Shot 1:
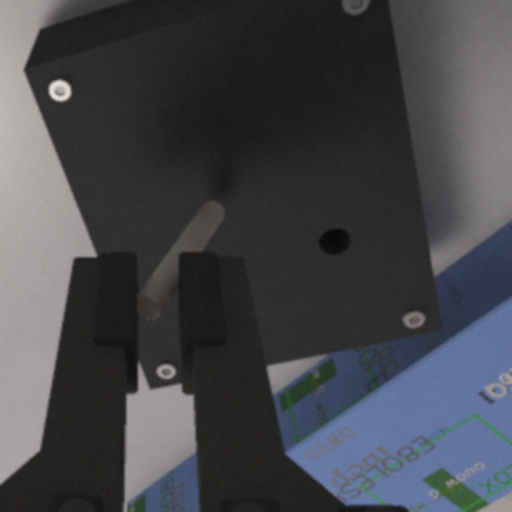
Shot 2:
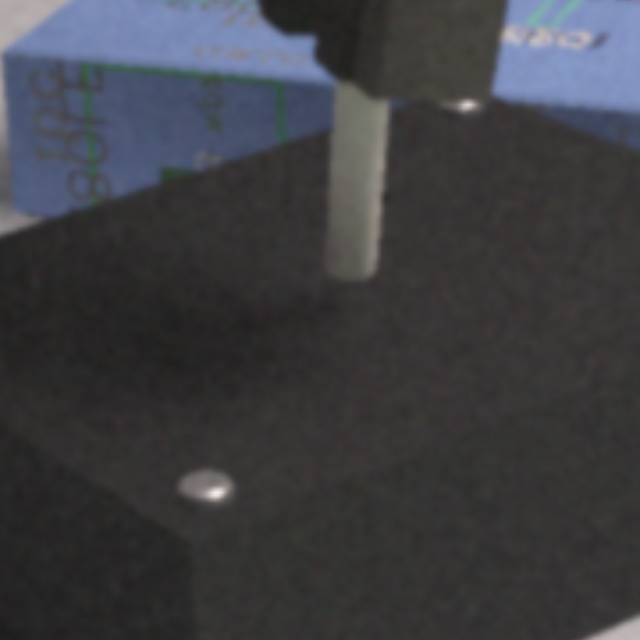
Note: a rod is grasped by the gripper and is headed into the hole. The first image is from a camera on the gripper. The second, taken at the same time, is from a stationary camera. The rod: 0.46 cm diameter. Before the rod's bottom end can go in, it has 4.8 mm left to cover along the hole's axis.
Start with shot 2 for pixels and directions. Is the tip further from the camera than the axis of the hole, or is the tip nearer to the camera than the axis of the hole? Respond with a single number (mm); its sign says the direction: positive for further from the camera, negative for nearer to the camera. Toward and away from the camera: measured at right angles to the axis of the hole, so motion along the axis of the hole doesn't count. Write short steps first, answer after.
Shot 2: tip at (350, 265), hole at (356, 200)
Shot 1: tip at (213, 211), hole at (335, 241)
Let g be the gap along the axis, d the offset away from shot 2's camera, and s the offset to the right in shot 2
s ≈ -0.9 mm
In shot 2 it looks -5.9 mm out along the axis: 0.92 g + 0.38 d = -5.9
In shot 1 it looks -19.3 mm across the axis (right is positive): 0.74 d - 0.68 s = -19.3
Solving: g = 4.7 mm, d = -26.9 mm
Answer: -26.9

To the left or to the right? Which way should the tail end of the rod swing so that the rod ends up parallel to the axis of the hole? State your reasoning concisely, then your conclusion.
Tip at (350, 265)
20 mm back along its center line: (361, 102)
If it were straight, that would be at (339, 60)
The difference has a component of 20.0 px to the right
At about 11.29 px/mm, that's 20.0 / 11.29 = 1.8 mm
Its tail end leans asin(1.8 / 20) = 5° that way, so its tip points to the left
Answer: left

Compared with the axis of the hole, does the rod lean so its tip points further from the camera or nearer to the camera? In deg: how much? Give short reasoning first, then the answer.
If it were straight, the rod would be seen about 66° from end-on
It's seen about 46° from end-on
Its tail end leans 66 - 46 = 20° nearer to the camera, so its tip points further from the camera
Answer: 20° further
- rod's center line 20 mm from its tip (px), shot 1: (178, 261)
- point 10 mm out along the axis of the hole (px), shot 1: (345, 269)
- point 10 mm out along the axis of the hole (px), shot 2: (351, 106)
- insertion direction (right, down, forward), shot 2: [0.06, 0.93, 0.35]
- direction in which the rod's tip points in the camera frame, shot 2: [-0.02, 0.74, 0.67]
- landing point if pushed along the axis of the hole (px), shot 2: (352, 312)
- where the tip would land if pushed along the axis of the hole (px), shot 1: (211, 199)

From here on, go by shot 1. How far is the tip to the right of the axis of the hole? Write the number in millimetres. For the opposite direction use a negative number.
-21.3

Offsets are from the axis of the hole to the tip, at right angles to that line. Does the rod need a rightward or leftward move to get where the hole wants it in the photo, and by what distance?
Rightward, 21.3 mm
